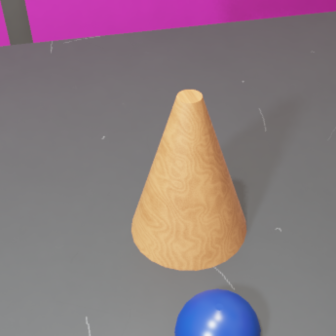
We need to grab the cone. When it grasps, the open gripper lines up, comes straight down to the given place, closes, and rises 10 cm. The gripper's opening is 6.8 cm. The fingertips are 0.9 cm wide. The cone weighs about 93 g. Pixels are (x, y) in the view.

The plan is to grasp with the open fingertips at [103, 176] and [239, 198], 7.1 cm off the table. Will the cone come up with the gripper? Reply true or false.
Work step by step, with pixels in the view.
Way in: clear.
Between the pads: nothing. They close 2.6 cm to the side of it.
Answer: false
